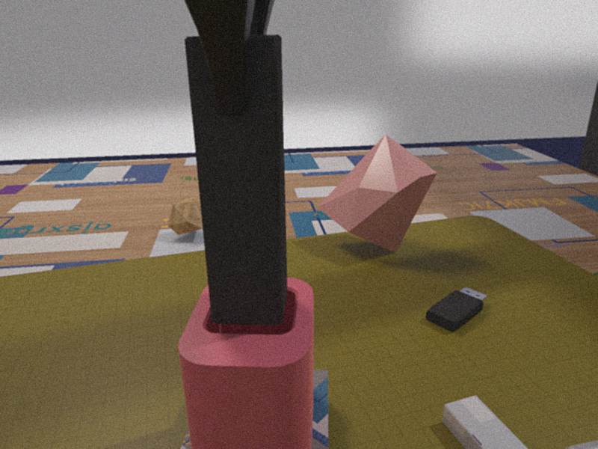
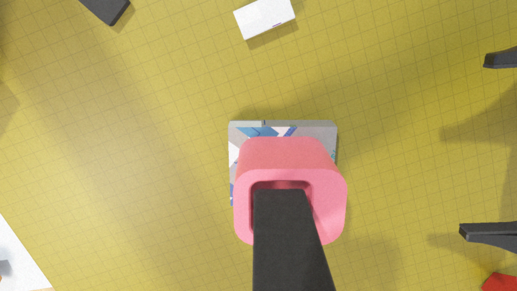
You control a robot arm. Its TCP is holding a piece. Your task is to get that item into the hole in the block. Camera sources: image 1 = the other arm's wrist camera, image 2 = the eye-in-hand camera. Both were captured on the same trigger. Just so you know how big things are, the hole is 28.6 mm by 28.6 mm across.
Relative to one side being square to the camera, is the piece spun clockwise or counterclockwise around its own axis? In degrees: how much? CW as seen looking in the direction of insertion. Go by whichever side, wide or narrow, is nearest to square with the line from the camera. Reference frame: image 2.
8° clockwise
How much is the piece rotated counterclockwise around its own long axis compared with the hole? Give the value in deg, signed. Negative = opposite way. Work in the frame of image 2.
0
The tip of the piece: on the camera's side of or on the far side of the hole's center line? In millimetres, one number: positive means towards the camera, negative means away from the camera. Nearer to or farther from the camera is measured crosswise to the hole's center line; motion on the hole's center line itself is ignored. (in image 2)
-0.5
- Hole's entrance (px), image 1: [252, 308]
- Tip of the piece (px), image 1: [251, 306]
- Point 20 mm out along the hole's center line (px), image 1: [250, 255]
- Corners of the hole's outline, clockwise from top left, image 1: [220, 286], [296, 287], [291, 333], [201, 331]
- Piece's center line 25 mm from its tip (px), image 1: [247, 240]
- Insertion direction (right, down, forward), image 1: [0.01, 0.93, 0.38]
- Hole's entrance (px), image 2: [280, 209]
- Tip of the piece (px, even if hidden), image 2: [279, 210]
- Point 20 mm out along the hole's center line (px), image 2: [284, 234]
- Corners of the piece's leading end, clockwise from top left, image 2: [255, 189], [303, 189], [301, 230], [255, 231]
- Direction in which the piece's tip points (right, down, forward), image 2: [-0.01, -0.32, 0.95]
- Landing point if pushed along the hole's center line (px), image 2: [279, 210]
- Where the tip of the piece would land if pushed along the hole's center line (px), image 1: [251, 306]
